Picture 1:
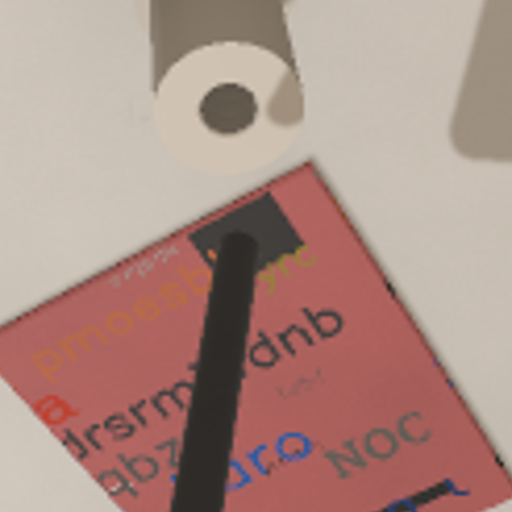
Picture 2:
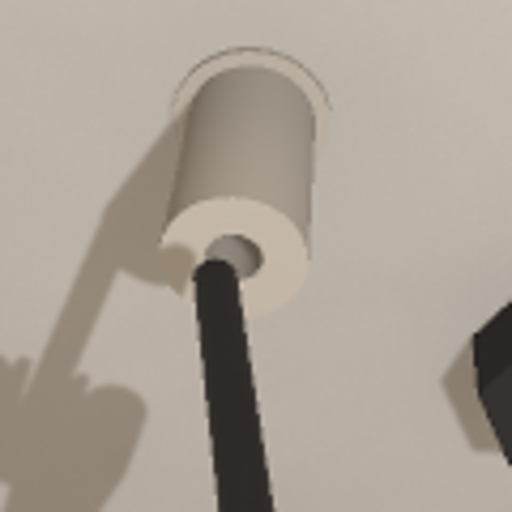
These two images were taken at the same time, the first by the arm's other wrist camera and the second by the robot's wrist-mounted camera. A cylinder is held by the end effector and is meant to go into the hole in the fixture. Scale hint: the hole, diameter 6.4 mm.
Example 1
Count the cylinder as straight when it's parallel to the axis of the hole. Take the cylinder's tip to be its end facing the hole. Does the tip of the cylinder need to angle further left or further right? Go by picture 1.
Further left
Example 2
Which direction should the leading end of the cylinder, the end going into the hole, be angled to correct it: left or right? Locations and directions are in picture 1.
left
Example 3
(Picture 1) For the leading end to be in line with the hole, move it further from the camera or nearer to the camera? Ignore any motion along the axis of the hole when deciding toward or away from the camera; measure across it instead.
nearer
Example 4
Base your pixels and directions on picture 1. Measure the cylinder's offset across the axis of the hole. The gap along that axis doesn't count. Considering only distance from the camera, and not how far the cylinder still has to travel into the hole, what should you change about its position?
Move it closer to the camera
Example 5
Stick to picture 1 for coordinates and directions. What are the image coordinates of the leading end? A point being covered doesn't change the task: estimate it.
(239, 246)
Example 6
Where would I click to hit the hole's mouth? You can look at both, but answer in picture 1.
(229, 110)
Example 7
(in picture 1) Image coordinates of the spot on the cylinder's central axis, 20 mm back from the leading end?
(220, 362)
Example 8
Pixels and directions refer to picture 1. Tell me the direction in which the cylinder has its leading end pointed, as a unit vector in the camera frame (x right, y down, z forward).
[0.13, -0.64, 0.75]
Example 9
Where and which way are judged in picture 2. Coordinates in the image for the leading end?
(214, 273)
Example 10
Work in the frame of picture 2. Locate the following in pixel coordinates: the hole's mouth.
(233, 259)
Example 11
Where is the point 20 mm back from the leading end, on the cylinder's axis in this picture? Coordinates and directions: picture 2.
(230, 395)
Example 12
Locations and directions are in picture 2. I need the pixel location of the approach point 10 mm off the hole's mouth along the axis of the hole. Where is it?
(226, 311)
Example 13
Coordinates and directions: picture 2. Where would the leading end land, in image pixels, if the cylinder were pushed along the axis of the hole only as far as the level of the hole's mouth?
(226, 197)
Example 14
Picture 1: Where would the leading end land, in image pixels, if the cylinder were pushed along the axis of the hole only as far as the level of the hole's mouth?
(230, 174)
